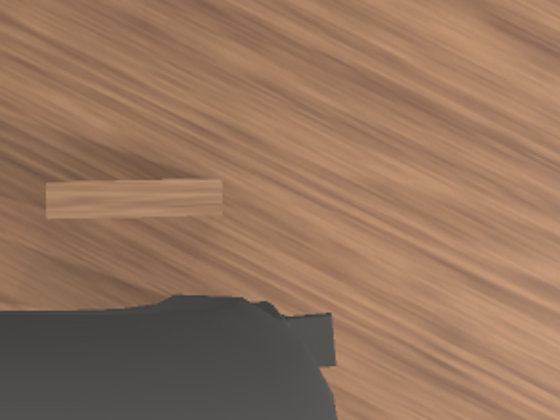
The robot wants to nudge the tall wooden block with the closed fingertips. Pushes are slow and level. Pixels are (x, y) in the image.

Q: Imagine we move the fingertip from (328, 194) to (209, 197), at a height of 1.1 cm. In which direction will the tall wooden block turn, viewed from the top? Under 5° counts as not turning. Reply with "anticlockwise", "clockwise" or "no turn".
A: no turn
